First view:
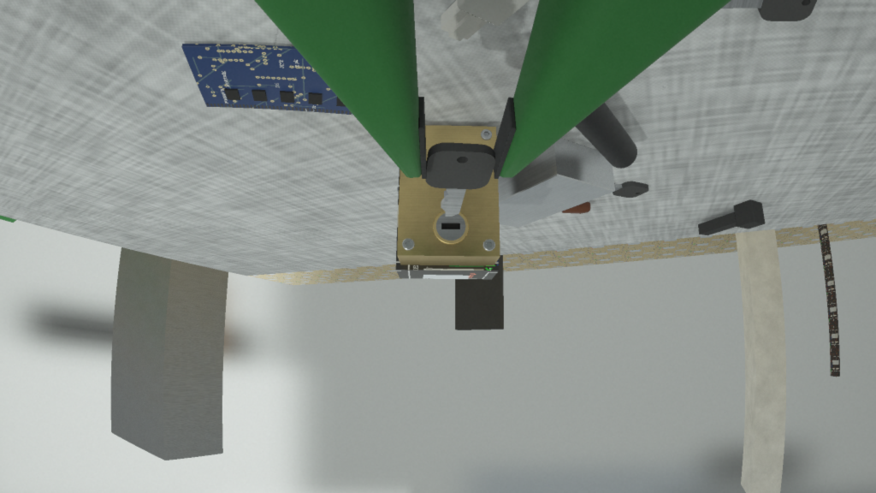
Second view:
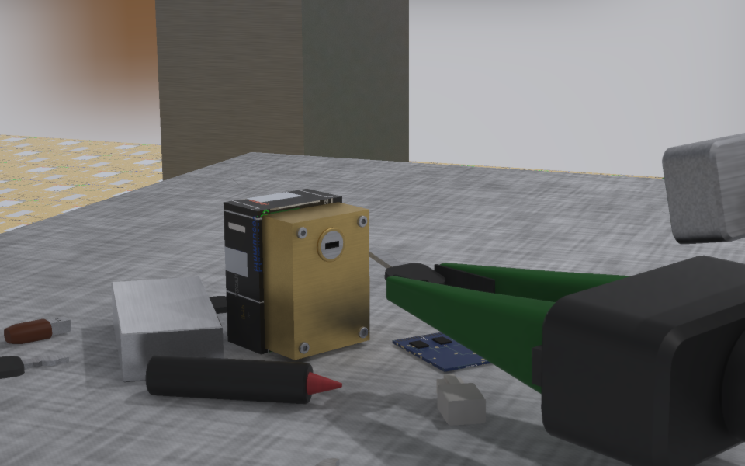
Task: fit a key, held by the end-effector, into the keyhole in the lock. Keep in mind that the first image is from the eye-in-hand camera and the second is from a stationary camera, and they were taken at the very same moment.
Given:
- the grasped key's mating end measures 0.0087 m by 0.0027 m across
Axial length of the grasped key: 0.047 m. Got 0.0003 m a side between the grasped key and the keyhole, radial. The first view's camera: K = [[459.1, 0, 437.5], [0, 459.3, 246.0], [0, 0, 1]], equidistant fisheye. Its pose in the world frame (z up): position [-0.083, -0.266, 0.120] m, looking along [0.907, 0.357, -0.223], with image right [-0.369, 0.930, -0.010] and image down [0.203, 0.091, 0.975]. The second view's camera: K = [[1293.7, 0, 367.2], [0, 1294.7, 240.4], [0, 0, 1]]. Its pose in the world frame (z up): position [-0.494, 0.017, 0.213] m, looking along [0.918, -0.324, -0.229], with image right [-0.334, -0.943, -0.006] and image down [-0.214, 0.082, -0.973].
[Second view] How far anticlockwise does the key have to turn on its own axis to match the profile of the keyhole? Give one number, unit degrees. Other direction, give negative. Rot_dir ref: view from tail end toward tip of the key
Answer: -1

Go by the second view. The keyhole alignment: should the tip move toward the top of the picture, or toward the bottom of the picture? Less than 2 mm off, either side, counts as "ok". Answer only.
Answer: Down
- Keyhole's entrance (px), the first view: (450, 226)
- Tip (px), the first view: (448, 213)
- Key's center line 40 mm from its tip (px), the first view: (461, 159)
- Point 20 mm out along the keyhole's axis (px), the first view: (452, 214)
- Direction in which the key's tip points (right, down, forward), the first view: [-0.10, 0.42, 0.90]
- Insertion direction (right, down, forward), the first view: [-0.01, 0.22, 0.97]
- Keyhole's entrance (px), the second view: (332, 245)
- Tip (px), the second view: (372, 249)
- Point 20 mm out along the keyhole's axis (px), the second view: (357, 252)
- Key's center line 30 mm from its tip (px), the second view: (408, 274)
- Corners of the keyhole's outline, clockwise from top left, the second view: (325, 243), (339, 240), (339, 246), (325, 249)
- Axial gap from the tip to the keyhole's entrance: 28.9 mm
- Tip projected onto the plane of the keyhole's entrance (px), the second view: (335, 239)
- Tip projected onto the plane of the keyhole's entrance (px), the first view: (446, 230)

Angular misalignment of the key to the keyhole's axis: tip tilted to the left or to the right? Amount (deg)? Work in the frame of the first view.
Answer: Left, 4 deg

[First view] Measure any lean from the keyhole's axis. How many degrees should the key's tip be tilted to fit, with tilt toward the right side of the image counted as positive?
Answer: 4°
